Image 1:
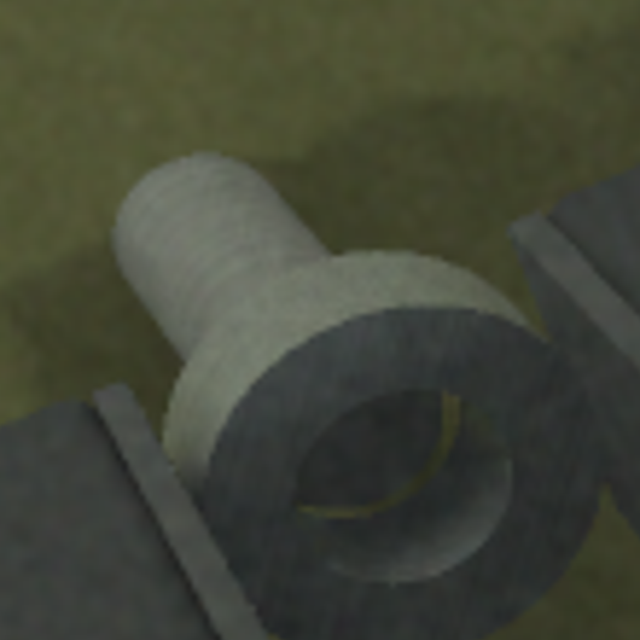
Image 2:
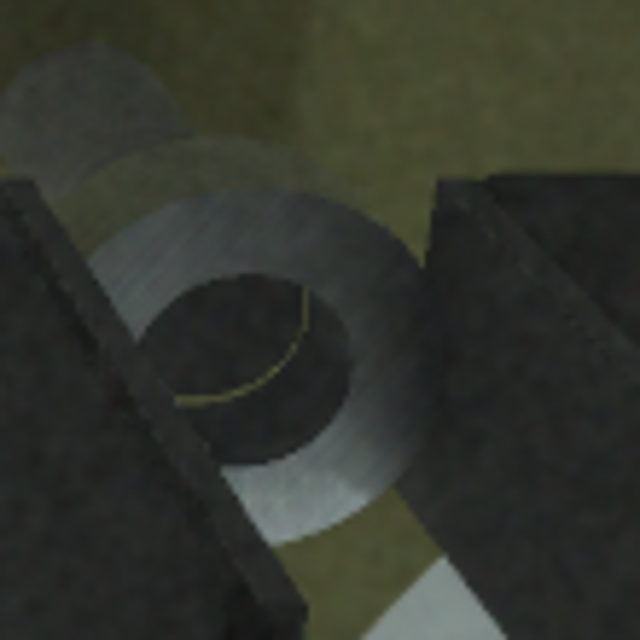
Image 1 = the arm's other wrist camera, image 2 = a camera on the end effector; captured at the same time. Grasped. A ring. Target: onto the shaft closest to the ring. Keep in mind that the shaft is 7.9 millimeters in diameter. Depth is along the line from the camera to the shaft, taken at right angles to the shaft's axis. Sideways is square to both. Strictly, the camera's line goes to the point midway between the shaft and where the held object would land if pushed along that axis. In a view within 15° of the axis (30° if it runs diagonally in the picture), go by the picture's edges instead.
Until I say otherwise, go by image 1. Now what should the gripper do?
It's lined up and straight, so guide it straight on.
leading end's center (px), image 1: (354, 425)
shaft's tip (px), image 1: (346, 423)
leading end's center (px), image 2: (201, 310)
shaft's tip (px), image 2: (206, 310)
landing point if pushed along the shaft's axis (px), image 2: (200, 308)
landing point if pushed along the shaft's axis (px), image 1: (352, 423)
